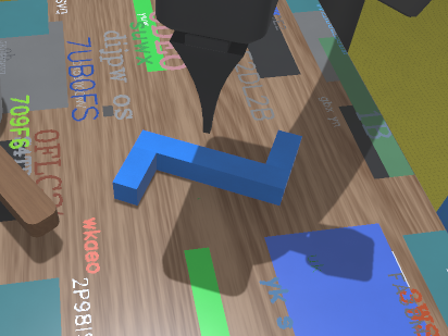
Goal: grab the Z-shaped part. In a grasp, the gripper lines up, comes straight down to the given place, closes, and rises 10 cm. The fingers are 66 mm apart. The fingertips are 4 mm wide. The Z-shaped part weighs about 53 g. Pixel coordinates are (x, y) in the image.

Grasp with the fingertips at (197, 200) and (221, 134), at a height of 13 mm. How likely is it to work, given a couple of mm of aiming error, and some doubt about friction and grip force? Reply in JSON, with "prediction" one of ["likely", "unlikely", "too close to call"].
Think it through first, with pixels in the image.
Way in: clear.
The fingers overlap it by 5 mm from their tips.
Width at the pads: 17 mm
Once gripped, the pads press on it head-on.
Weight: about 53 g
Center of mass: (209, 166), 1 mm horizontally from the middle of where it's gripped
The pads can hold that.
Answer: {"prediction": "likely"}
